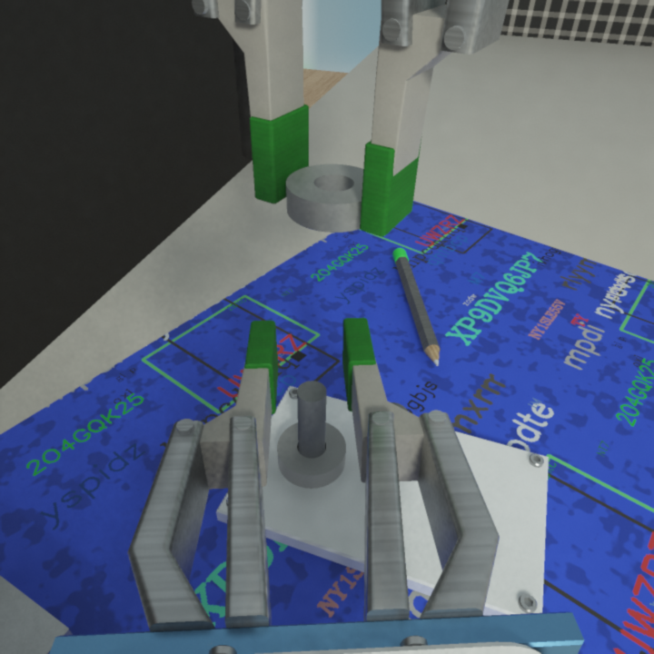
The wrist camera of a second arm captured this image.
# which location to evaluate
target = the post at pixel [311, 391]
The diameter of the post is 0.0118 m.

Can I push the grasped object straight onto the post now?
No. Shift the grasped object 6.6 mm left and 10.3 mm toward the camera. Then guide it straight on.
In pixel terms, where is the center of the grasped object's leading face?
(333, 210)
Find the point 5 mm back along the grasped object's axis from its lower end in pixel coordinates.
(333, 195)
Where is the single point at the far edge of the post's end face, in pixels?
(312, 380)
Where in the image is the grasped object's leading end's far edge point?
(333, 190)
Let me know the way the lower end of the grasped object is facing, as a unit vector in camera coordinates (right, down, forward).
[-0.02, 0.78, 0.63]
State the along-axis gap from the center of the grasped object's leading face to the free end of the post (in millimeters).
73.6
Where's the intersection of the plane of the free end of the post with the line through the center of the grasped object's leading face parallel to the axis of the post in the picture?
(328, 373)
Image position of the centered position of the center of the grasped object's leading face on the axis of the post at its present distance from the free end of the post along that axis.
(312, 224)
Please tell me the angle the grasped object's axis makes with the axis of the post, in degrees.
0
